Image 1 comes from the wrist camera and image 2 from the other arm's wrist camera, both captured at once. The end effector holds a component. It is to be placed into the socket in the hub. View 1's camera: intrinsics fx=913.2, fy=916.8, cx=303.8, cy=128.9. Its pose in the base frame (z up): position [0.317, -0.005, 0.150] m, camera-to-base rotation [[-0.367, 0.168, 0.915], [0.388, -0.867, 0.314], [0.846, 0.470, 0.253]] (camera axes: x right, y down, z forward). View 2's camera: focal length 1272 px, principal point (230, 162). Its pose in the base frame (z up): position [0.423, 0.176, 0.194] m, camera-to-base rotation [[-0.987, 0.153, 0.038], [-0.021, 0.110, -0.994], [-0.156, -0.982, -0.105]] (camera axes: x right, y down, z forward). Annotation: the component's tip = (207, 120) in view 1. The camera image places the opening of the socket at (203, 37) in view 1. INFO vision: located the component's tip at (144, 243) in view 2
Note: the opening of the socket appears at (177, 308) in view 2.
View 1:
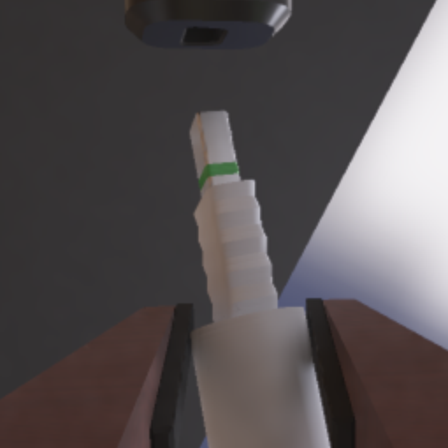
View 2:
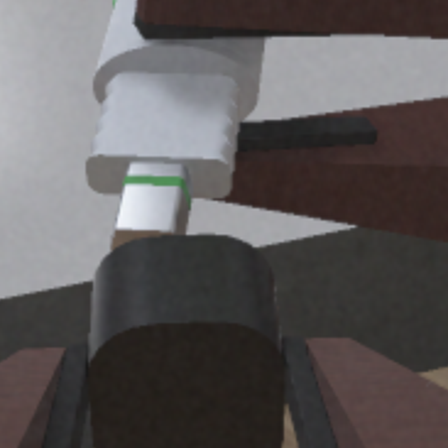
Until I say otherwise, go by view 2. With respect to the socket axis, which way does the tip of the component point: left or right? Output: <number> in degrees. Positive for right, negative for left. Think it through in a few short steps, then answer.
Tip at (144, 243)
30 mm back along its center line: (176, 84)
If it were straight, that would be at (145, 109)
The difference has a component of 31.5 px right
At about 7.47 px/mm, that's 31.5 / 7.47 = 4.2 mm
Its rear end leans asin(4.2 / 30) = 8° that way, so its tip points left
Answer: -8

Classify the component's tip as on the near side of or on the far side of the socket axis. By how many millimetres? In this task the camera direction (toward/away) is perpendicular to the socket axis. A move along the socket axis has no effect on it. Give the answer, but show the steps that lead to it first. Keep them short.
View 2: tip at (144, 243), socket at (177, 308)
View 1: tip at (207, 120), socket at (203, 37)
Let g be the gap along the axis, d the offset away from view 2's camera, and s the offset to the right in view 2
s ≈ -3.5 mm
In view 2 it looks 7.7 mm out along the axis: 0.64 g - 0.77 d - 0.02 s = 7.7
In view 1 it looks 11.6 mm out along the axis: 0.96 g - 0.03 d - 0.26 s = 11.6
Solving: g = 11.1 mm, d = -0.7 mm
Answer: 0.7 mm to the near side

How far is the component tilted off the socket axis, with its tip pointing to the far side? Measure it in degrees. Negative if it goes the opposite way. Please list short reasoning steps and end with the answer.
Tip at (144, 243)
30 mm back along its center line: (176, 84)
If it were straight, that would be at (145, 109)
The difference has a component of 26.7 px to the near side
At about 6.44 px/mm, that's 26.7 / 6.44 = 4.1 mm
Its rear end leans asin(4.1 / 30) = 8° that way, so its tip points to the far side
Answer: +8

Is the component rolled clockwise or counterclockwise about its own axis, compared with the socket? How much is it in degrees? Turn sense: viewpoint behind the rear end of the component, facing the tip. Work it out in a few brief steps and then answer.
Across its tip, its midline runs from (108, 241) to (181, 244)
Matched to the socket, that would run from (108, 241) to (181, 245)
So it's rolled about 1° clockwise
Answer: 1° clockwise
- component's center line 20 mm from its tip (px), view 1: (234, 258)
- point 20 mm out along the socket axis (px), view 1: (207, 180)
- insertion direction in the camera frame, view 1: [-0.04, -0.99, 0.16]
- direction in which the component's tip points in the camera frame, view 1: [-0.21, -0.94, 0.27]
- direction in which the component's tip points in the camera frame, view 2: [-0.09, 0.65, -0.75]
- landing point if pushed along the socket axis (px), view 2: (144, 304)
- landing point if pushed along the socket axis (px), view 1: (205, 43)

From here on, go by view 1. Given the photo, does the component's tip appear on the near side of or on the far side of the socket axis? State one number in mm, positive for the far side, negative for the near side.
+3.6
